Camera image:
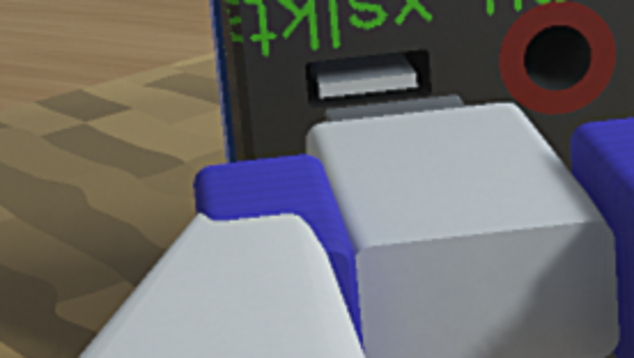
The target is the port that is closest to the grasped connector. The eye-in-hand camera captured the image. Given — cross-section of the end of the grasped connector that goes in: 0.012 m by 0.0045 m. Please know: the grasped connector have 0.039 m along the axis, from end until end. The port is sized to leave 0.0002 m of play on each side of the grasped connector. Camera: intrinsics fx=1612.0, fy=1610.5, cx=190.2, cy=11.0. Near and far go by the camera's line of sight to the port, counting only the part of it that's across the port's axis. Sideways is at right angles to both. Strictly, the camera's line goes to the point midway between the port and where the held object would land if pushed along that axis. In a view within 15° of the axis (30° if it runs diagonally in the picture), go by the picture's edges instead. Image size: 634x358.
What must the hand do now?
It's lined up and straight, so guide it straight in.
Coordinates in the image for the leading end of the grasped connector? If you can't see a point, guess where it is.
(393, 125)
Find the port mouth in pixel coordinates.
(368, 79)
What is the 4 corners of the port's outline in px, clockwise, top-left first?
(304, 62), (428, 48), (432, 95), (308, 109)
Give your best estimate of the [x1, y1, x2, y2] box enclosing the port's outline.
[304, 48, 432, 109]
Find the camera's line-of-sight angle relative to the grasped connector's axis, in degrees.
20
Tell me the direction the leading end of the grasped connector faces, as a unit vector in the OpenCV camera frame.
[-0.04, -0.23, 0.97]
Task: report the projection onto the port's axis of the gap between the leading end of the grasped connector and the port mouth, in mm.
15.4
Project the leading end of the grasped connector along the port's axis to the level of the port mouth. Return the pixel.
(368, 78)
